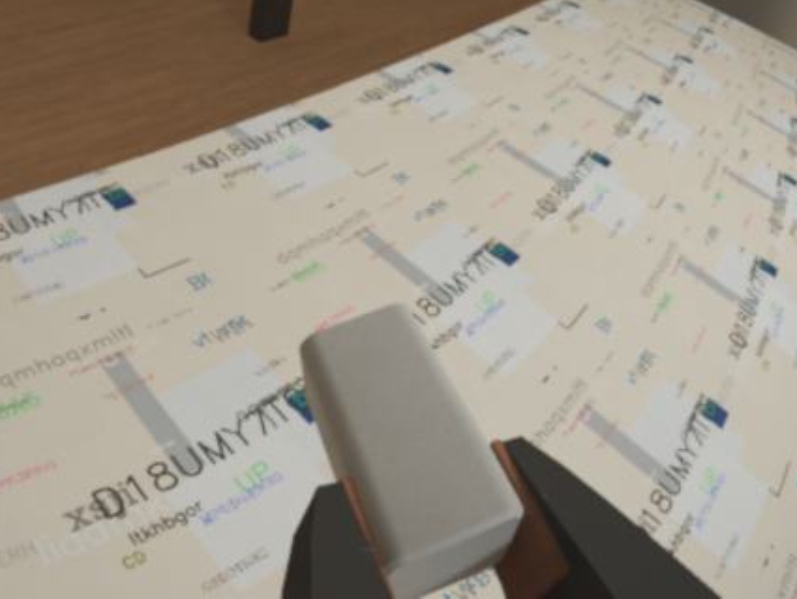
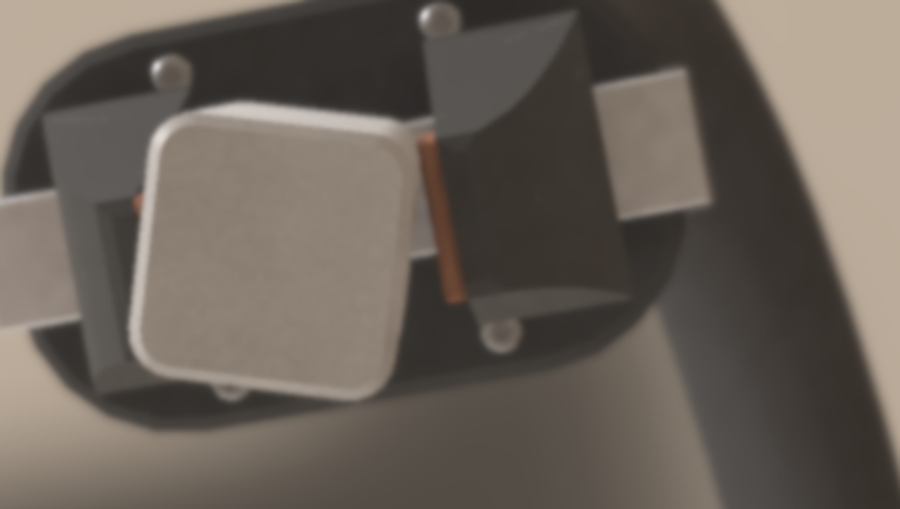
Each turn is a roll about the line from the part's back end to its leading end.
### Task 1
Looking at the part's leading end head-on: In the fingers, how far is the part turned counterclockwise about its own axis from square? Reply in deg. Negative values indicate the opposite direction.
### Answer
-18
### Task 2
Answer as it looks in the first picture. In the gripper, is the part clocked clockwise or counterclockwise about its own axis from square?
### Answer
Counterclockwise
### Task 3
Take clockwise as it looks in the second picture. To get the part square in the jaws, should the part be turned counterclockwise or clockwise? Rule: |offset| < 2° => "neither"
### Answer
Counterclockwise
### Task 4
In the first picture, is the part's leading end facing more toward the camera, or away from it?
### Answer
Away
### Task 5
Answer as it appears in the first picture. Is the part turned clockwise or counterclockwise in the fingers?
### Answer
Counterclockwise
